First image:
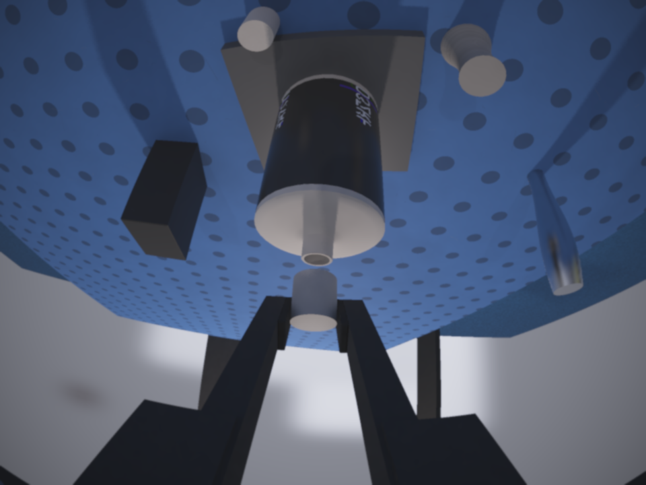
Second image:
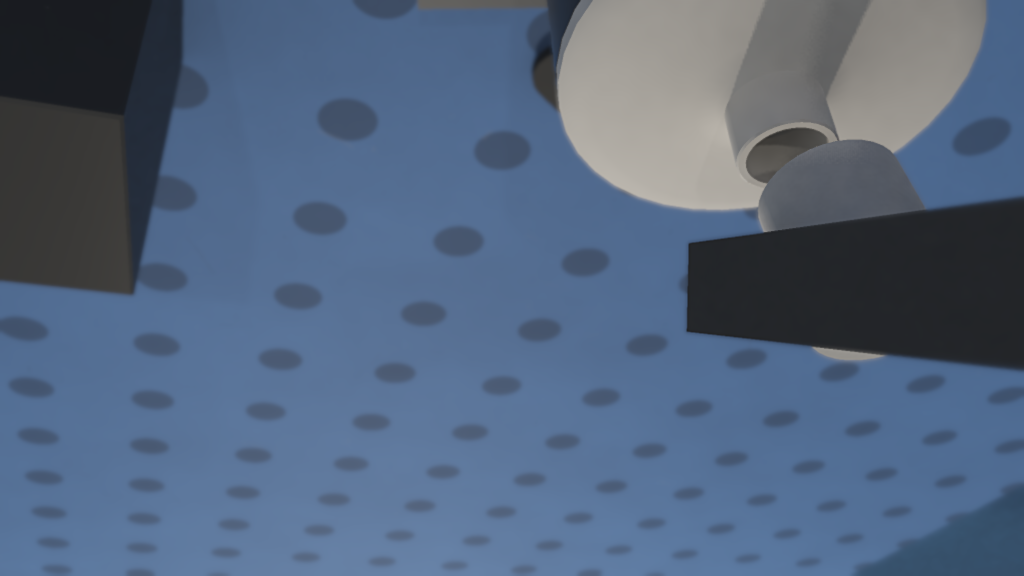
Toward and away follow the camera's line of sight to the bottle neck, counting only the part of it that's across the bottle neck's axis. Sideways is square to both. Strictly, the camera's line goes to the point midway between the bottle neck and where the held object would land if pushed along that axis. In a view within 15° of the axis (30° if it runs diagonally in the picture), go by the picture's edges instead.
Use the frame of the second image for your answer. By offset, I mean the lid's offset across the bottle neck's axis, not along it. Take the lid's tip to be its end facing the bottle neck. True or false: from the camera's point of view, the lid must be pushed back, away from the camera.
True

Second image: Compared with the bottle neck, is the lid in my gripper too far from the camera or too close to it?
It's too close to the camera.

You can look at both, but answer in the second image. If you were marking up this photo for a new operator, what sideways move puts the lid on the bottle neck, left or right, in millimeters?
Left, 3 mm

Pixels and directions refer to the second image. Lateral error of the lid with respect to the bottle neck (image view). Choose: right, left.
Right

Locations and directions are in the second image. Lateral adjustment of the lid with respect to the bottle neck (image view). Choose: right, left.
Left

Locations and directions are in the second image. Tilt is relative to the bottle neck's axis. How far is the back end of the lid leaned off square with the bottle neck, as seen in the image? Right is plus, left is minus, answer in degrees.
6°

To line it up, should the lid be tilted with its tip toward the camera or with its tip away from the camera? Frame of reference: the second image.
Tilt it 6° with its tip toward the camera.

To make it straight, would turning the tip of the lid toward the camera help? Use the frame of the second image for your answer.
Yes
